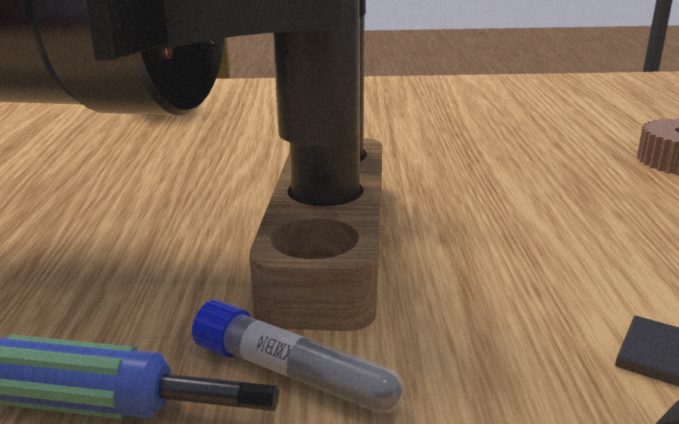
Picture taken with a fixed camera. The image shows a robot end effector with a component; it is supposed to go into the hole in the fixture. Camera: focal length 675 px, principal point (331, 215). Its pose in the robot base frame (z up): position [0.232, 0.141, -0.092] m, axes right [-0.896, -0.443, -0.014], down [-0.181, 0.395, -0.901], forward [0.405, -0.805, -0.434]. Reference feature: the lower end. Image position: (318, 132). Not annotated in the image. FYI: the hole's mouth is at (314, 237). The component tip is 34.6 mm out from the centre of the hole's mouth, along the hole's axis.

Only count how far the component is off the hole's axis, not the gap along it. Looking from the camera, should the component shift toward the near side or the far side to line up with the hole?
Near side
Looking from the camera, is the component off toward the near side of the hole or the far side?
Far side
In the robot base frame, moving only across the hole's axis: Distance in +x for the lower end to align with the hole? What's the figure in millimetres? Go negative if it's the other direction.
-3.1
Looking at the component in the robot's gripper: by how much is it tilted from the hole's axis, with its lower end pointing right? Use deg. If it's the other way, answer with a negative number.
0
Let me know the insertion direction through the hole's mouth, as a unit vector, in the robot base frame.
[0.00, 0.00, -1.00]
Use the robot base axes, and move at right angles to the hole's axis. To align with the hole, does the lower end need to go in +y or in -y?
+y
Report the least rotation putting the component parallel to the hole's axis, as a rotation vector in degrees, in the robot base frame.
[0, 0, 0]
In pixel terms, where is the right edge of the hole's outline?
(358, 236)
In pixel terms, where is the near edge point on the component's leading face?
(319, 145)
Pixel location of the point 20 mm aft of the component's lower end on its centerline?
(317, 73)
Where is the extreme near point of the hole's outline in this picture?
(315, 259)
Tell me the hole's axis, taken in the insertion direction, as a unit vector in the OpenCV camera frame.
[0.01, 0.90, 0.43]
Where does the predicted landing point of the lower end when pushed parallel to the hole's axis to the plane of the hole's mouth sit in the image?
(320, 223)
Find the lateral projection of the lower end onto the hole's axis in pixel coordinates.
(312, 142)
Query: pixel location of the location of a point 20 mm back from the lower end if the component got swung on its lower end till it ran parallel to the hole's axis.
(317, 73)
